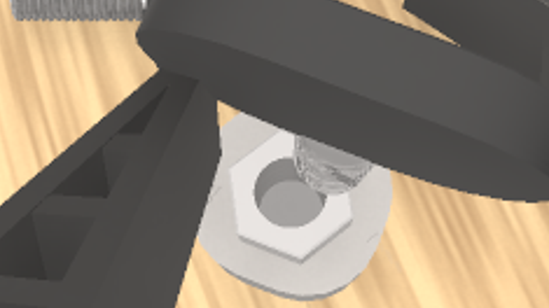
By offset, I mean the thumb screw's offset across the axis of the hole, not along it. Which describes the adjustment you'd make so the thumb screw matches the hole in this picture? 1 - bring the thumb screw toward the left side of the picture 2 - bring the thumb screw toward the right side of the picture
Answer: 1
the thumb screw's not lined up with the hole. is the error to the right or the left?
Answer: to the right
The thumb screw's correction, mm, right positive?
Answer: -5 mm
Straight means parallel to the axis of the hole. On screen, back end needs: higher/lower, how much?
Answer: Higher, 4°
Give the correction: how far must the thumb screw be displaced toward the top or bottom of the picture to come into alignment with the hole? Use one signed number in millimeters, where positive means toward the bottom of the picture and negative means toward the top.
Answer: +2 mm
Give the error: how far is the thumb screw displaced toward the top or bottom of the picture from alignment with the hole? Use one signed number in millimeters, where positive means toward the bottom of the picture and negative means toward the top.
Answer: -2 mm
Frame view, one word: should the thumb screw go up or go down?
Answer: down
